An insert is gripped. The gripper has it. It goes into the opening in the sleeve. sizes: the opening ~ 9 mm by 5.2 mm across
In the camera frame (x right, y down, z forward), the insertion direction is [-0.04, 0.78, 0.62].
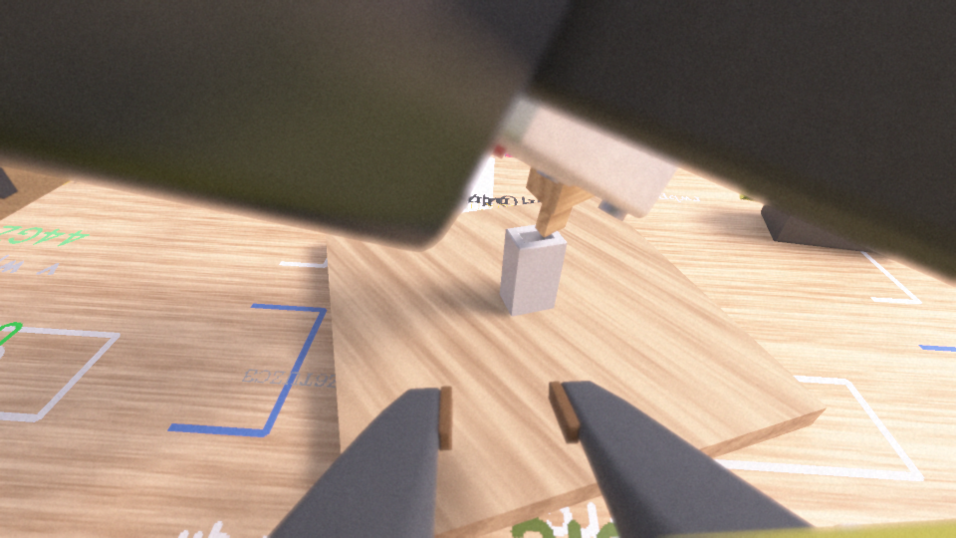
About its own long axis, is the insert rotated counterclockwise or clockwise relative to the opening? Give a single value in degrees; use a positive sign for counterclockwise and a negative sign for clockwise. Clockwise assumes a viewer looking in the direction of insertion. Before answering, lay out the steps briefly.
Across its leading end, its midline runs from (545, 223) to (554, 232)
Matched to the opening, that would run from (547, 223) to (552, 233)
So it's rolled about 17° counterclockwise
=> 17
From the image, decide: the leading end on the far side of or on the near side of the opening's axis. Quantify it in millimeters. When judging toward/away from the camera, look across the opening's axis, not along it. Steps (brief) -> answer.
Leading end at (549, 228), opening at (536, 235)
Gap along the axis ≈ 5.0 mm
Pushed straight in, it lands at (547, 242)
Its miss has a component of 5.9 px to the near side
Scale that way ≈ 1.87 px/mm
Offset = 5.9 / 1.87 = 3.2 mm
=> near side, 3.2 mm
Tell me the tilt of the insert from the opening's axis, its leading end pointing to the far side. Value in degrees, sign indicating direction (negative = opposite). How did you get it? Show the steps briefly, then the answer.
If it were straight, the insert would be seen about 58° from end-on
It's seen about 45° from end-on
Its top leans 58 - 45 = 13° to the near side, so its leading end points to the far side
=> 13
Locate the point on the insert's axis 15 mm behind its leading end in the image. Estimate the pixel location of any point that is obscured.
(562, 188)
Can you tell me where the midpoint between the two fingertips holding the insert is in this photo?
(592, 151)
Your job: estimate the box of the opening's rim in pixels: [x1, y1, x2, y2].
[518, 228, 553, 242]
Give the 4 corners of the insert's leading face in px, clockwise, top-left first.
(534, 228), (555, 218), (564, 227), (543, 238)
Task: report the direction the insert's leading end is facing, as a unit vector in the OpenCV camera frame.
[-0.09, 0.61, 0.79]
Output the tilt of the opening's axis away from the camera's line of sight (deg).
57°
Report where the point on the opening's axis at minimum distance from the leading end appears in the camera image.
(538, 220)
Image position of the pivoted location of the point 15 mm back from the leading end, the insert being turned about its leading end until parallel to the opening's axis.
(557, 180)
